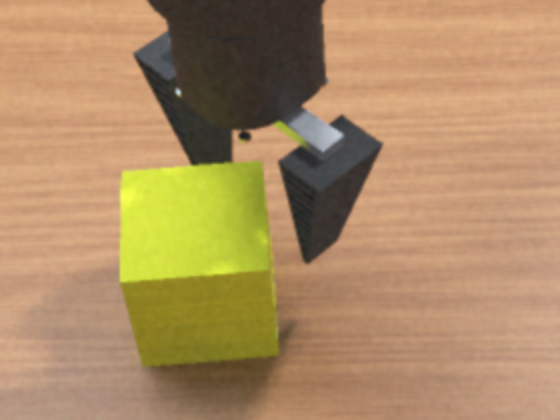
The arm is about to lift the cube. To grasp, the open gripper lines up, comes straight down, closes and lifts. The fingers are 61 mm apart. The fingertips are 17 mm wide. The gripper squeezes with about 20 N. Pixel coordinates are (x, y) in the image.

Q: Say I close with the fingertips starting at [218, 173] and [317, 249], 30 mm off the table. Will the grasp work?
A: No.
